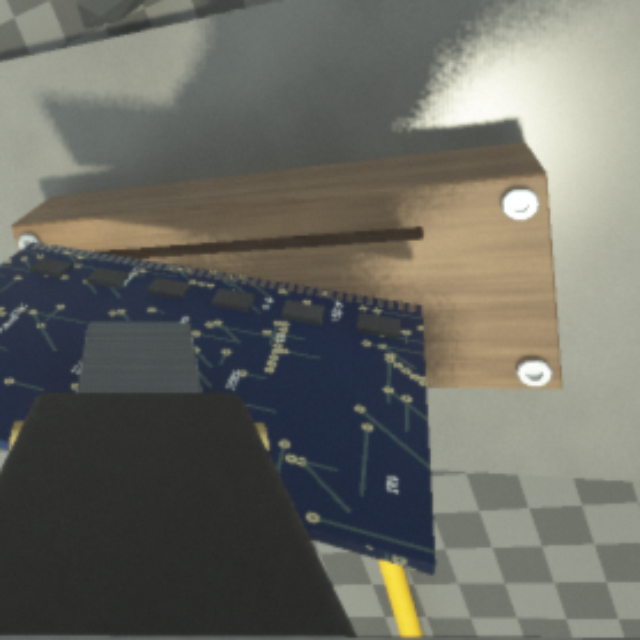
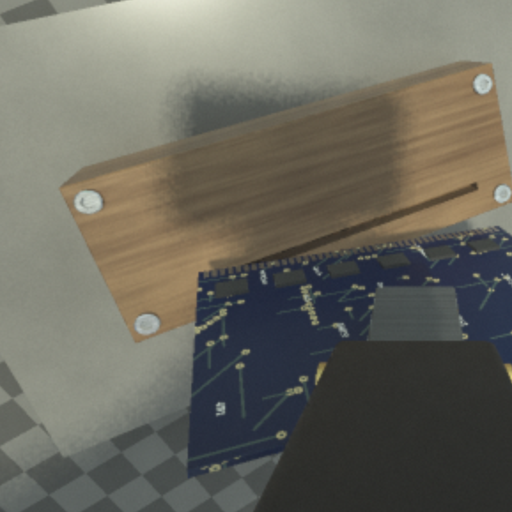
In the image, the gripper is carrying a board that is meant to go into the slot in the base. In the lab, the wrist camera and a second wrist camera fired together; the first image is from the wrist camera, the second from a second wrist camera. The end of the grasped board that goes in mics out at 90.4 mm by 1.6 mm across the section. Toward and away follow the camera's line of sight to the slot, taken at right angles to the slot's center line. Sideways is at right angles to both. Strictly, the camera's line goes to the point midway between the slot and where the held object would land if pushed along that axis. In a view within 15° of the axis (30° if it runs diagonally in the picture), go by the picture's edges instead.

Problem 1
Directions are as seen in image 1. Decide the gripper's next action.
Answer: Twist the board 13 deg counterclockwise, as seen from its tail end. Then slide it straight in.
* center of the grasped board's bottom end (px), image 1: (207, 272)
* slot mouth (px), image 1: (222, 247)
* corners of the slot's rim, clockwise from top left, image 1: (63, 253), (418, 226), (419, 239), (66, 263)
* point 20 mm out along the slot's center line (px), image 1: (201, 284)
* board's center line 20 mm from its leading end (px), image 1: (180, 313)
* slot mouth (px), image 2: (352, 230)
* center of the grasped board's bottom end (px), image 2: (363, 248)
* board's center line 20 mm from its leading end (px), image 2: (384, 279)
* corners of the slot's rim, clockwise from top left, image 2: (207, 277), (474, 182), (476, 190), (211, 286)
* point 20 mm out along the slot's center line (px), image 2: (367, 254)
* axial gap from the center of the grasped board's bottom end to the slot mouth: 15 mm
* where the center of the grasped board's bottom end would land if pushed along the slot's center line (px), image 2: (352, 231)
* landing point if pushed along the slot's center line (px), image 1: (222, 246)
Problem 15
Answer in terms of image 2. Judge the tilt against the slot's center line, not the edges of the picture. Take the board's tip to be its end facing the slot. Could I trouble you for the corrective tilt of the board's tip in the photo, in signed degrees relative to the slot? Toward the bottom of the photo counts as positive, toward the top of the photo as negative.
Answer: +2°
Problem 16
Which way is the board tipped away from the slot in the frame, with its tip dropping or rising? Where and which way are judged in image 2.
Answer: rising
